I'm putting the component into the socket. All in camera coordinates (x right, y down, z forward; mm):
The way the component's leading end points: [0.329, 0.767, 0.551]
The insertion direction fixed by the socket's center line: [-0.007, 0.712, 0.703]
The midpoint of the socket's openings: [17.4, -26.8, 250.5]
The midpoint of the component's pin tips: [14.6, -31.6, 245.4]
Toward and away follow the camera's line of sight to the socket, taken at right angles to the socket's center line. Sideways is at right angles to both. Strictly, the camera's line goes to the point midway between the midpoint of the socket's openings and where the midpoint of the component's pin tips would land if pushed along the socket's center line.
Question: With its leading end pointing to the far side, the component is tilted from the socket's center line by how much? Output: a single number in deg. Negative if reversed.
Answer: -7.2
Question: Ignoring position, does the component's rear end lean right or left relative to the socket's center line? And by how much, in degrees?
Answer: 20.3° left
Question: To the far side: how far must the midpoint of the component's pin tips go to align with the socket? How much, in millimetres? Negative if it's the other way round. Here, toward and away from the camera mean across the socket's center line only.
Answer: 0.5
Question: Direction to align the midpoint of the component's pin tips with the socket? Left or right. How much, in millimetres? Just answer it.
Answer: 2.7 mm right
